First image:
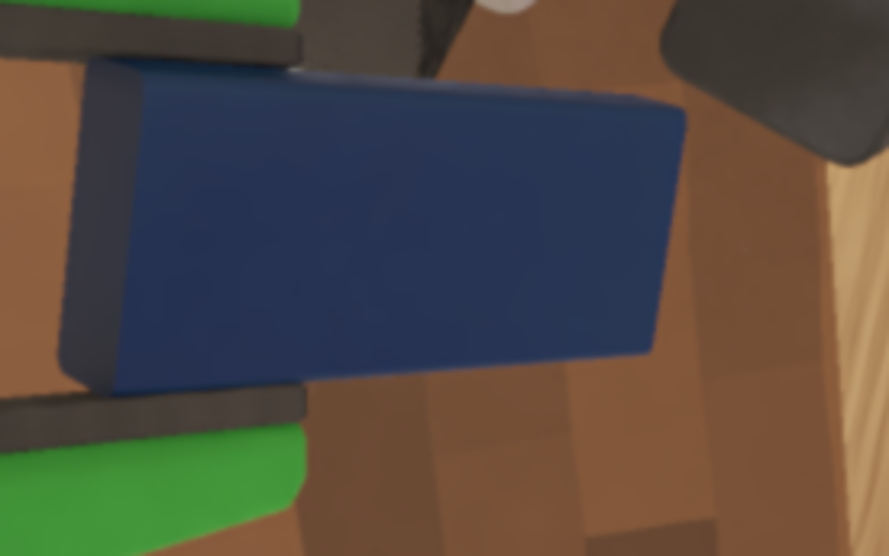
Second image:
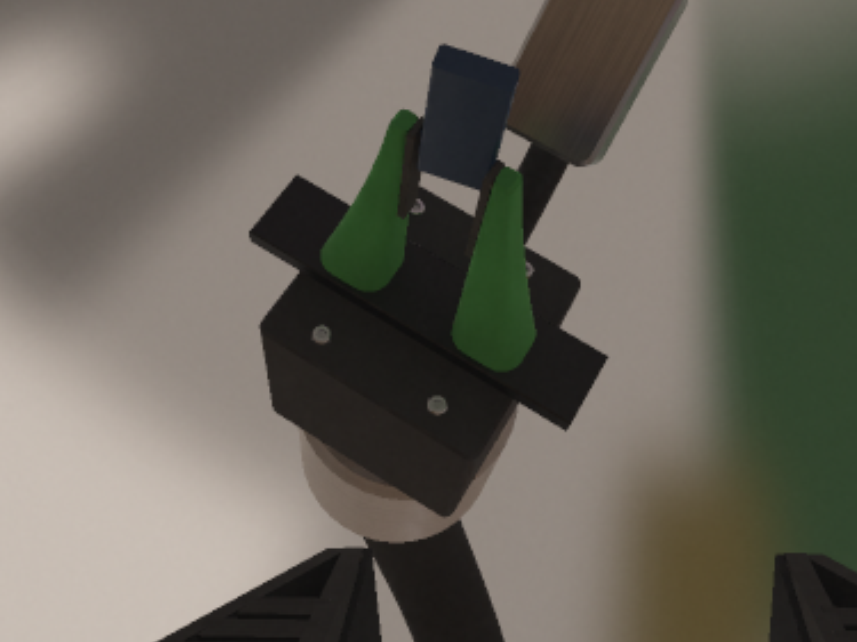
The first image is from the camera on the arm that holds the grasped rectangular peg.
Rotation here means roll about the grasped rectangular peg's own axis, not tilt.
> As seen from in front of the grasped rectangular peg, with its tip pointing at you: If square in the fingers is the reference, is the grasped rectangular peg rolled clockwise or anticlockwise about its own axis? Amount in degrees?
anticlockwise, 13 deg
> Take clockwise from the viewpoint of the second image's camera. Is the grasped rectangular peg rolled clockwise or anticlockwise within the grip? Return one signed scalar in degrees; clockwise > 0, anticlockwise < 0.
-13
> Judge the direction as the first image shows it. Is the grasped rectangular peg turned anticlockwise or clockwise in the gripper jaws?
clockwise
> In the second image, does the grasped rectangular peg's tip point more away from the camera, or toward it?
toward
